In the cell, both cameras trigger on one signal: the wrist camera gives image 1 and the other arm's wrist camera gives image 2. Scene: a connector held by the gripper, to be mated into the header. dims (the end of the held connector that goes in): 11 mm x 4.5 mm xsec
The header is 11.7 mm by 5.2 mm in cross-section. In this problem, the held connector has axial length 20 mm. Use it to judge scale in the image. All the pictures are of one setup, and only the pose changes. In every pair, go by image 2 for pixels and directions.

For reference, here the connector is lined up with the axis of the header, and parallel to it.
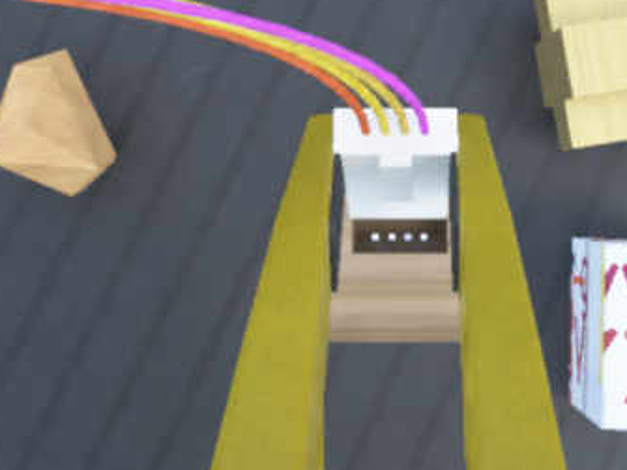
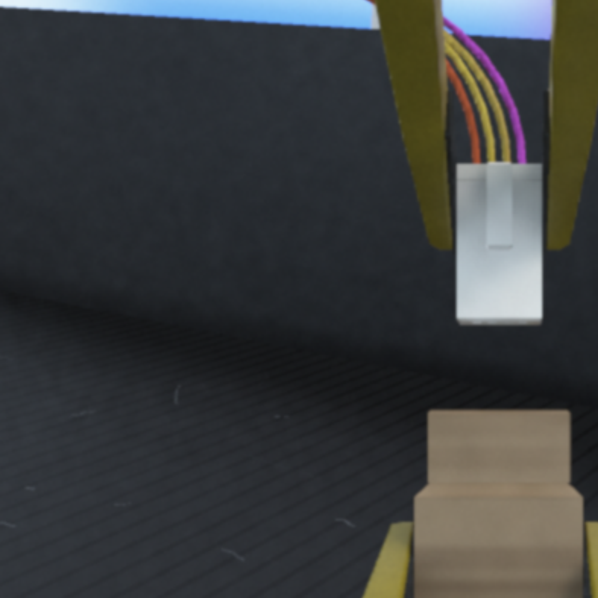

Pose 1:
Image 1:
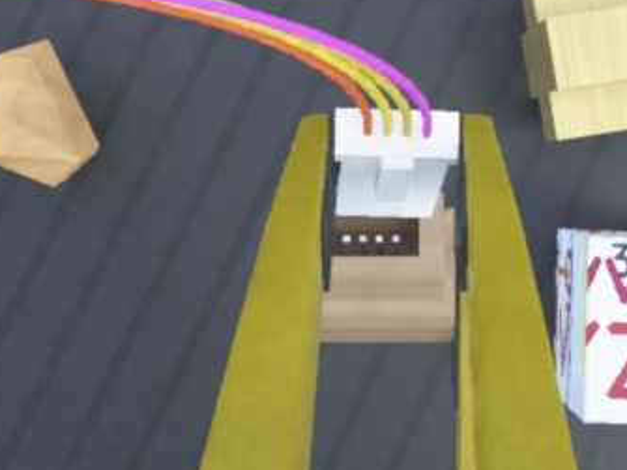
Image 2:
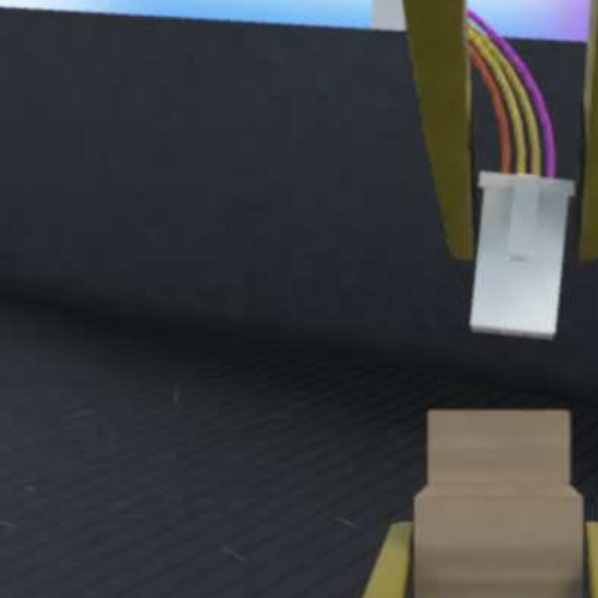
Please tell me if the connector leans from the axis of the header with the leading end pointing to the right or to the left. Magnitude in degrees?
left, 6°

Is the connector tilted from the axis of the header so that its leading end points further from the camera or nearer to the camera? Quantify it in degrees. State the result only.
0°

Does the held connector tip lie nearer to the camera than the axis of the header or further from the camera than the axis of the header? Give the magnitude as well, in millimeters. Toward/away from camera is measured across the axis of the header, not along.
further, 1.1 mm
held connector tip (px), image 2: [512, 333]
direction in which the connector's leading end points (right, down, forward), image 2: [-0.10, 0.99, -0.03]

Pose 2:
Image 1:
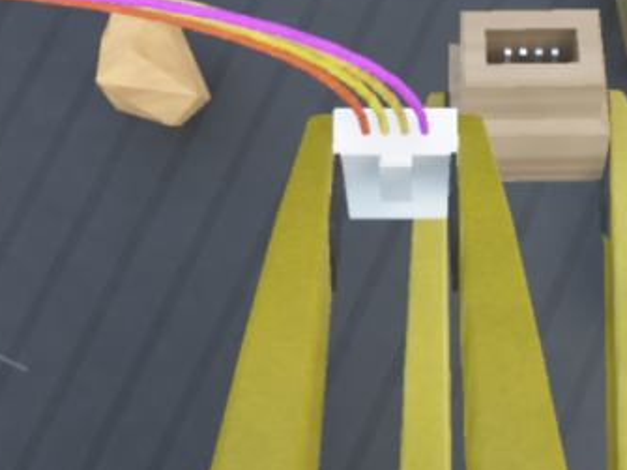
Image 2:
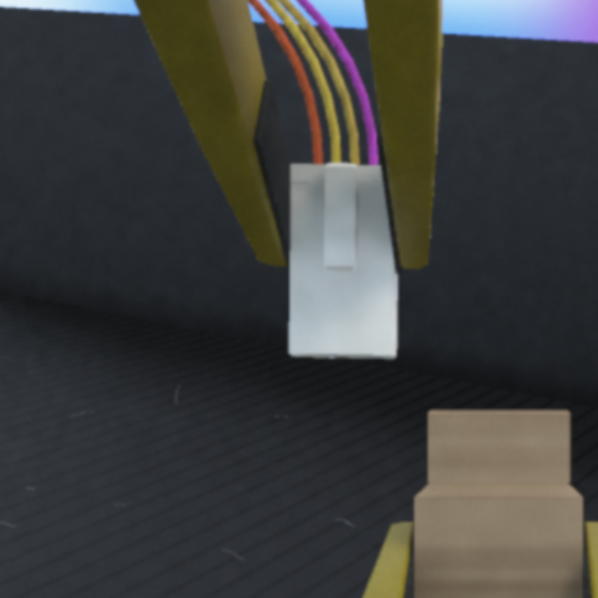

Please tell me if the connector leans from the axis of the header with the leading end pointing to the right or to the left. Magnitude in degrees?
left, 1°

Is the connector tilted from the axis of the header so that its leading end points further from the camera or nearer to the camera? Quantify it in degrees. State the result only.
further, 5°

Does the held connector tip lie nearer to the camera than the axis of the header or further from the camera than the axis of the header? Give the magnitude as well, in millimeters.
nearer, 21.9 mm
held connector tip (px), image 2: [343, 357]
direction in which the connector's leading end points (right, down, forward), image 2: [-0.02, 1.00, 0.05]

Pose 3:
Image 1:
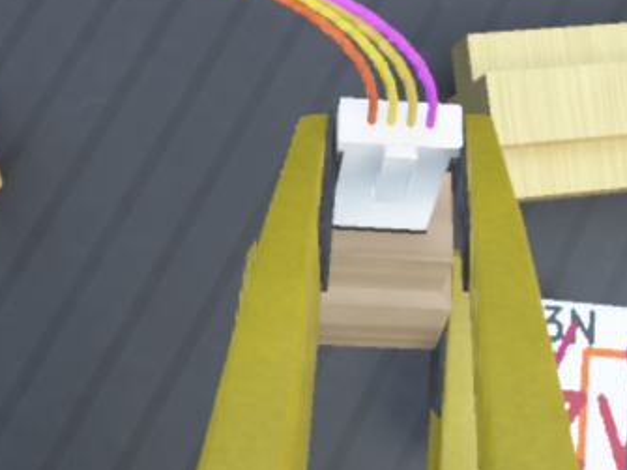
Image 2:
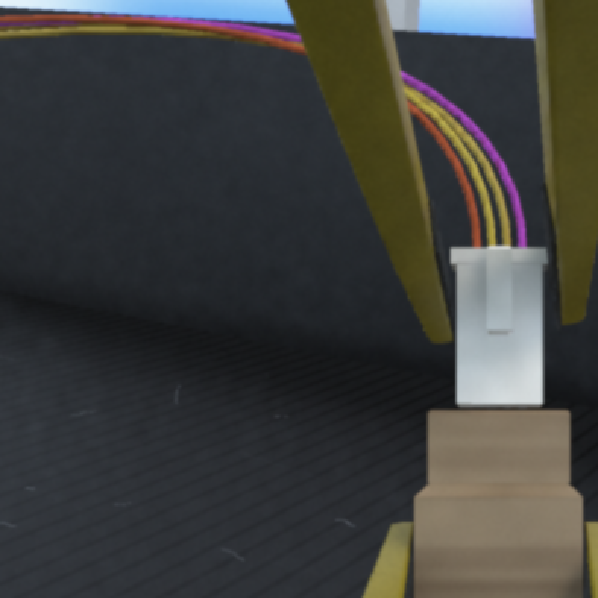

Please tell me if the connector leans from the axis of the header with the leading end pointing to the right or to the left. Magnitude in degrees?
0°

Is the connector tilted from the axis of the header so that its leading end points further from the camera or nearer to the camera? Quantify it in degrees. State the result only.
0°

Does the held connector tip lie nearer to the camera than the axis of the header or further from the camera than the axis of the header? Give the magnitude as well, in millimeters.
nearer, 0.3 mm
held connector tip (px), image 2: [499, 406]
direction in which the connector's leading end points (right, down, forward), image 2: [0.00, 1.00, -0.04]

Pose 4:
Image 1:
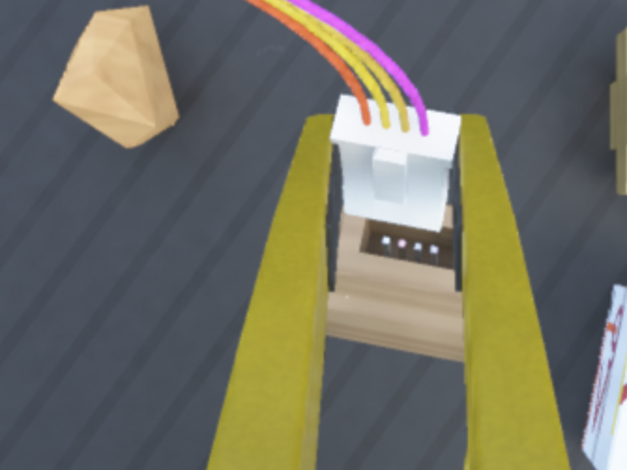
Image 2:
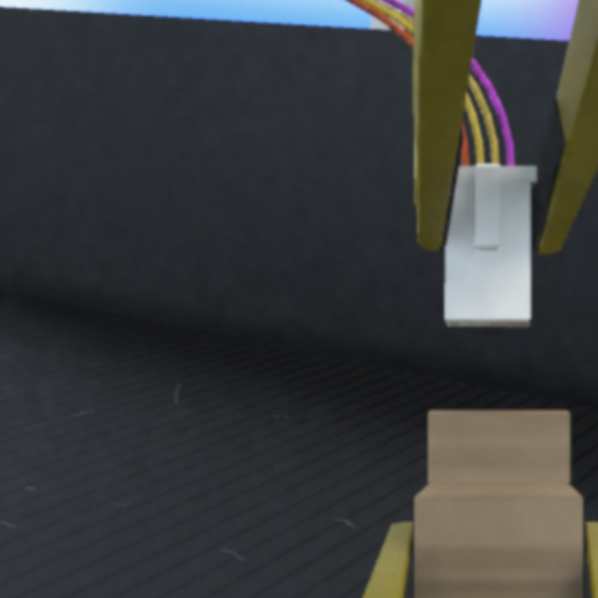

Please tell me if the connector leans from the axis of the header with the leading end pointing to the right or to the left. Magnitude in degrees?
0°

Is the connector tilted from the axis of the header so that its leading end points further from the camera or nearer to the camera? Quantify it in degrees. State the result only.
nearer, 3°
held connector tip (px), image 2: [487, 323]
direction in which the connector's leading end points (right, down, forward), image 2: [0.00, 1.00, -0.08]
